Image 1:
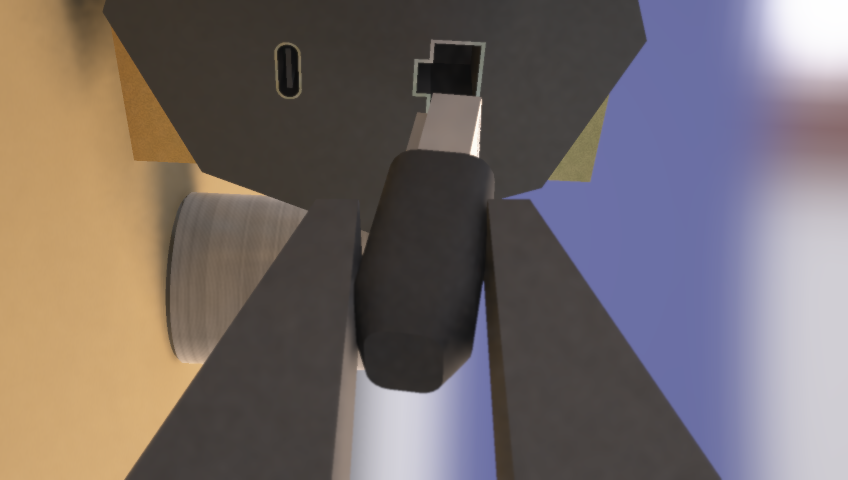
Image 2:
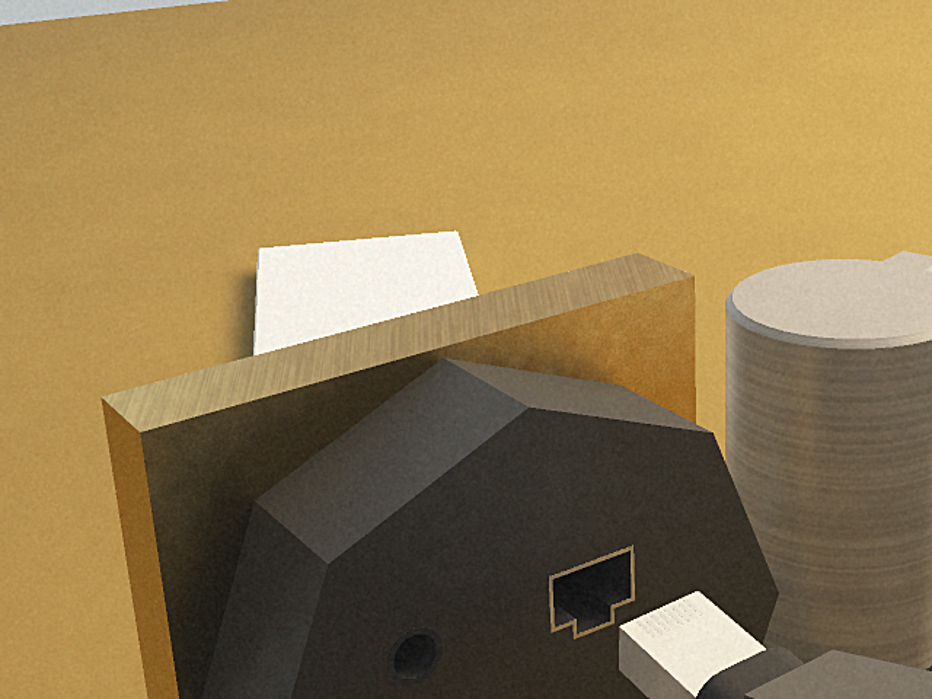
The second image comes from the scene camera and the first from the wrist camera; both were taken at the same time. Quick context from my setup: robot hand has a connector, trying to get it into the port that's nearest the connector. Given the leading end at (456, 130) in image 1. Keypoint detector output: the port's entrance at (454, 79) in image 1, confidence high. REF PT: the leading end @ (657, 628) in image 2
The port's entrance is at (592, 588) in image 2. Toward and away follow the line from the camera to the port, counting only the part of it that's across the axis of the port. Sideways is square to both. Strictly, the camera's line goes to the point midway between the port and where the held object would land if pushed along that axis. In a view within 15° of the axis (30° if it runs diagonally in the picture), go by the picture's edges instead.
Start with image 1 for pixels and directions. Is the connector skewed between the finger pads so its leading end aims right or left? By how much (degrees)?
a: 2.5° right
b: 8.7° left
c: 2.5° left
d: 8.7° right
d
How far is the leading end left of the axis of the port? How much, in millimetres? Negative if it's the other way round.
0
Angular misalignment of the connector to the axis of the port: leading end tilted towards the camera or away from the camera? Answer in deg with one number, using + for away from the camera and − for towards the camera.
1.2
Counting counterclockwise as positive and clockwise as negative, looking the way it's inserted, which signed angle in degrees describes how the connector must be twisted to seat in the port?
-3.4°
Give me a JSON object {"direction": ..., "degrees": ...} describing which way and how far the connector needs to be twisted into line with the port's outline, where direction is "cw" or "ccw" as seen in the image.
{"direction": "cw", "degrees": 3.4}
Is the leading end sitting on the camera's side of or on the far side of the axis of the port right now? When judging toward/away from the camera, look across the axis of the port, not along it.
Far side
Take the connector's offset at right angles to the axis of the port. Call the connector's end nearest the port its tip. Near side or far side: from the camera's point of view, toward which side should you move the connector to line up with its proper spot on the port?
Near side
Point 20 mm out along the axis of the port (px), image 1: (458, 158)
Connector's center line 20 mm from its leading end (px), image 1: (436, 218)
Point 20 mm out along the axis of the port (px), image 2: (693, 659)
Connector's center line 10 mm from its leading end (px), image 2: (710, 676)
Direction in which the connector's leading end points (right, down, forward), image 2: [-0.52, -0.43, 0.74]
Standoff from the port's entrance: 12 mm
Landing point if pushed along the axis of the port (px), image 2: (597, 587)
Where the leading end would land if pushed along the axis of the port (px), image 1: (454, 83)
